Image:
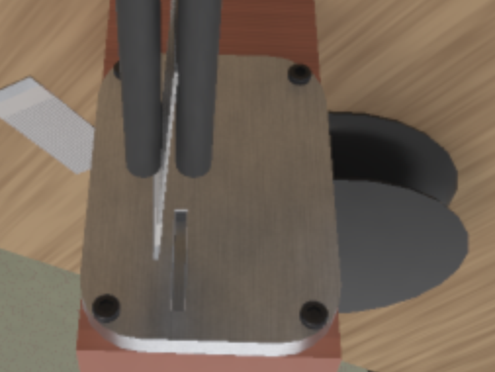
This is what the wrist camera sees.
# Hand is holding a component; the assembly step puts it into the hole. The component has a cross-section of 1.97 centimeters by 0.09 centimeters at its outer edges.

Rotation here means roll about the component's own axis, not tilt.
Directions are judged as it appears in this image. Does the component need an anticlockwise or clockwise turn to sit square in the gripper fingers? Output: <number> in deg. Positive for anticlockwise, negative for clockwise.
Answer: 0
